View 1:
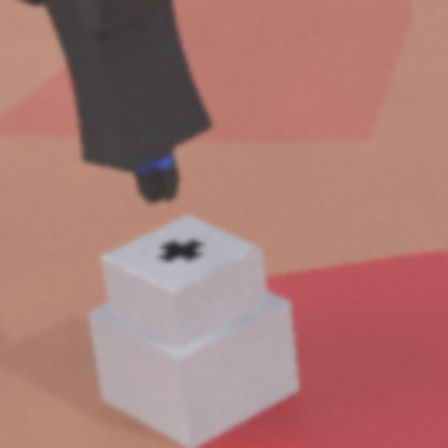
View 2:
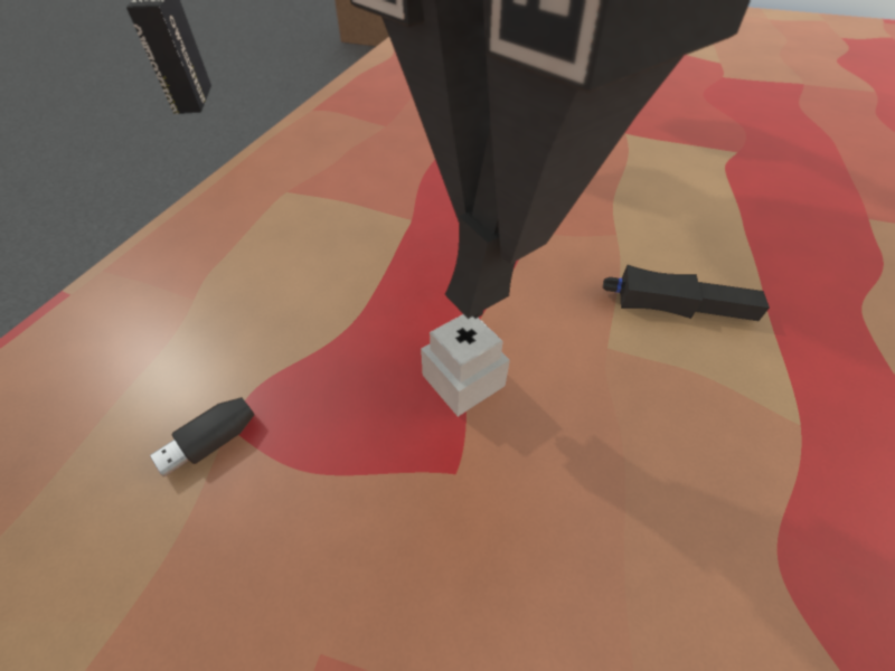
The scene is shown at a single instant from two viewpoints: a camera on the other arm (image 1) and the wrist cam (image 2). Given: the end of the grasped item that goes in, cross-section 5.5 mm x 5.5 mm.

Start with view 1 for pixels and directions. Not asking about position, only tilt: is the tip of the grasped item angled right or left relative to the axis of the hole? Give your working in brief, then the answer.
Tip at [162, 197]
20 mm back along its center line: [123, 49]
If it were straight, that would be at [142, 50]
The difference has a component of 19.1 px left
At about 8.25 px/mm, that's 19.1 / 8.25 = 2.3 mm
Its rear end leans asin(2.3 / 20) = 7° that way, so its tip points right
So: Right

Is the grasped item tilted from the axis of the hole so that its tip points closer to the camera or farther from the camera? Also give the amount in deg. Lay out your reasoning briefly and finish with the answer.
If it were straight, the grasped item would be seen about 64° from end-on
It's seen about 68° from end-on
Its rear end leans 68 - 64 = 4° farther from the camera, so its tip points closer to the camera
So: Closer, 4°
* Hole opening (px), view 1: [180, 250]
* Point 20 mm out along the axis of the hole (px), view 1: [161, 108]
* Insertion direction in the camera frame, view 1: [0.07, 0.83, 0.55]
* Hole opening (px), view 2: [466, 335]
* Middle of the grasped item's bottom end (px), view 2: [472, 313]
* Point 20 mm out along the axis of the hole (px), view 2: [469, 283]
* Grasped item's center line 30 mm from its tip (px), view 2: [495, 225]
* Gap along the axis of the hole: 8.2 mm
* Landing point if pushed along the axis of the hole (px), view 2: [470, 333]
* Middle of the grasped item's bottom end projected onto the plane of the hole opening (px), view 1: [170, 255]
